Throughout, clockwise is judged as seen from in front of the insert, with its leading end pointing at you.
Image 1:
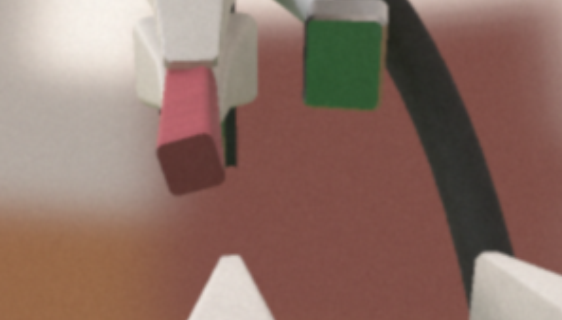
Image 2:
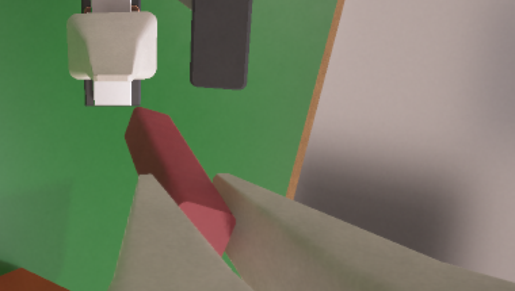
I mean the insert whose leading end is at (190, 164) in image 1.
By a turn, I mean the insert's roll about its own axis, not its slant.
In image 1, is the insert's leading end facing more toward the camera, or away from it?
Toward
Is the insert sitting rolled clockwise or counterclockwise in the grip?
Counterclockwise
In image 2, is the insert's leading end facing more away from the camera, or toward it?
Away
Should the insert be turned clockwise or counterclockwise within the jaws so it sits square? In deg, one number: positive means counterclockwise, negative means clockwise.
-16
